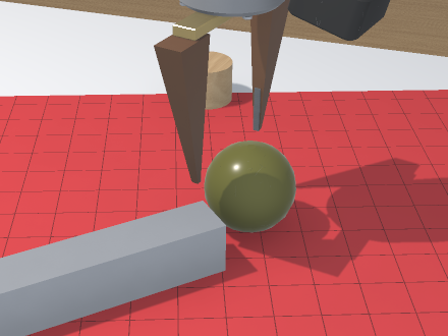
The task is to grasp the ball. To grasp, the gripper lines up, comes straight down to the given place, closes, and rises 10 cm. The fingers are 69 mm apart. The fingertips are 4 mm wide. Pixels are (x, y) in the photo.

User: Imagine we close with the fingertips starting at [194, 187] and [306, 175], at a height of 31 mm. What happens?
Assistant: It's held firmly, and lifts cleanly.
